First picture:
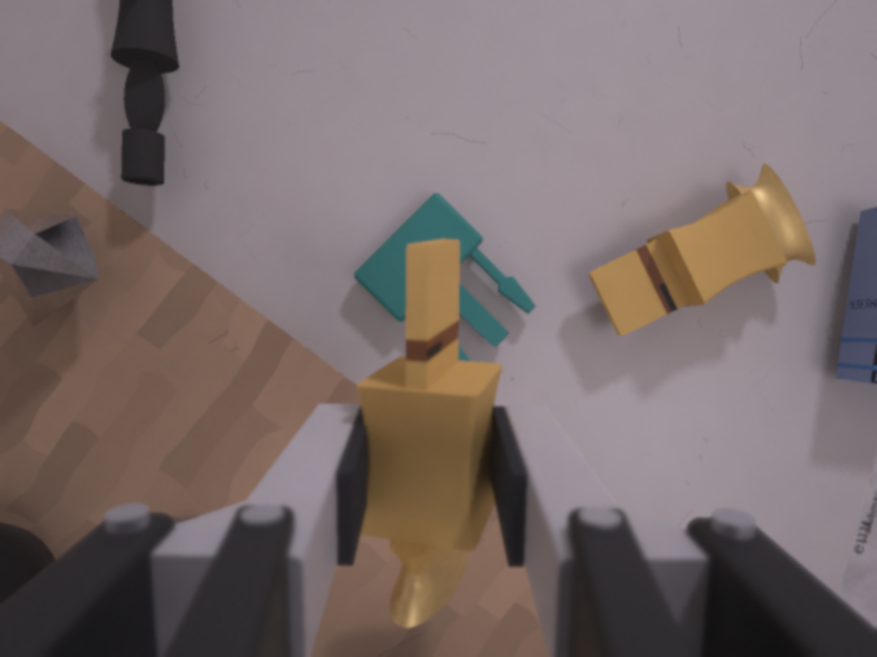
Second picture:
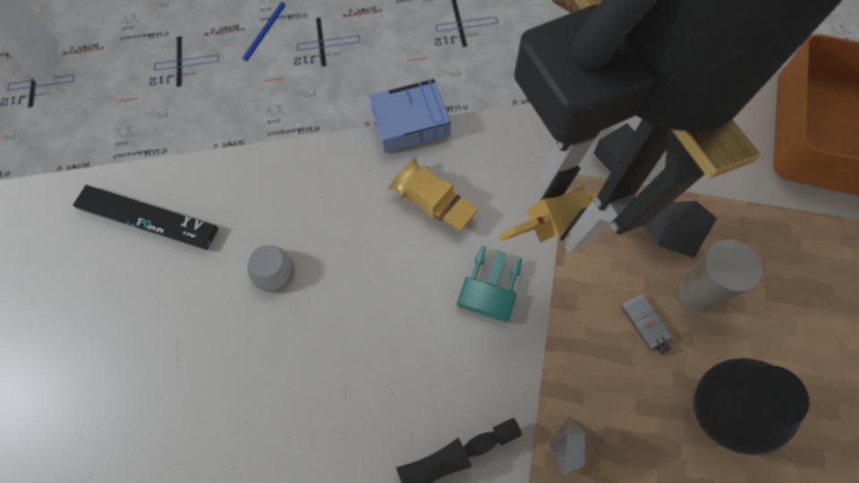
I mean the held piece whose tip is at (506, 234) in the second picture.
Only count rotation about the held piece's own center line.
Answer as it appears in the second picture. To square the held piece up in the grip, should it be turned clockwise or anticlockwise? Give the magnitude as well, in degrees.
16 degrees anticlockwise
